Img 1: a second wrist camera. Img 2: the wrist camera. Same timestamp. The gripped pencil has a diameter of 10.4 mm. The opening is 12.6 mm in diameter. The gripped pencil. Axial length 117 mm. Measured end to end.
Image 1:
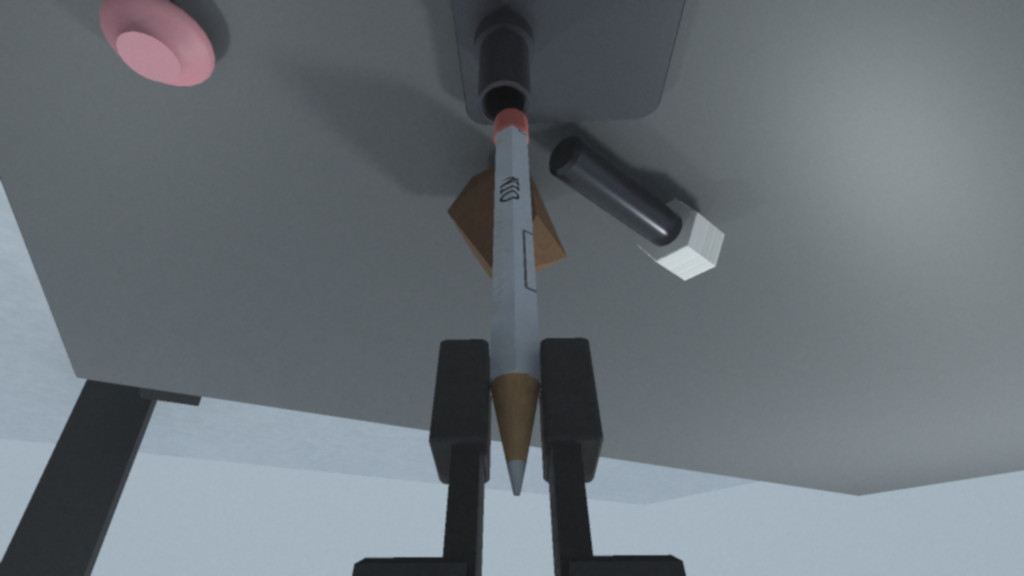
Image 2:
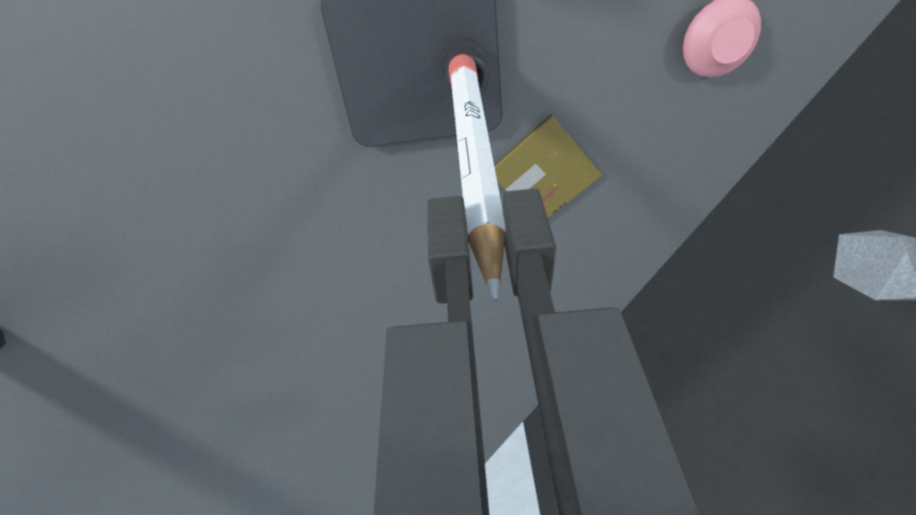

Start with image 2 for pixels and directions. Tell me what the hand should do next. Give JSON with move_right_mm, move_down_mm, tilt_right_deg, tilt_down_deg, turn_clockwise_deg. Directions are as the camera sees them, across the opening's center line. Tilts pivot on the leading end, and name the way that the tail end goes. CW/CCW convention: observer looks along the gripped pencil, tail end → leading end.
{"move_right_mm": 2.4, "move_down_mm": 4.6, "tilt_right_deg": -1, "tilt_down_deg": -12, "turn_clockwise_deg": 0}
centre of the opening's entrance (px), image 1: (504, 105)
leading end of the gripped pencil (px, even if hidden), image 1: (511, 122)
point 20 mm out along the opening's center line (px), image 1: (504, 150)
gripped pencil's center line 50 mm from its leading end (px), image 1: (512, 220)
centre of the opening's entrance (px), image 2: (467, 78)
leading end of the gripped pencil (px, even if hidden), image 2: (462, 67)
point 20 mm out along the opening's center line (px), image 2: (470, 90)
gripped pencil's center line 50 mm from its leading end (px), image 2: (471, 133)
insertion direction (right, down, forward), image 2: [-0.03, -0.55, 0.83]
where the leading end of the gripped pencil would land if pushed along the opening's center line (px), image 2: (461, 66)
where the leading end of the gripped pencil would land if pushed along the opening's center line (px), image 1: (510, 118)
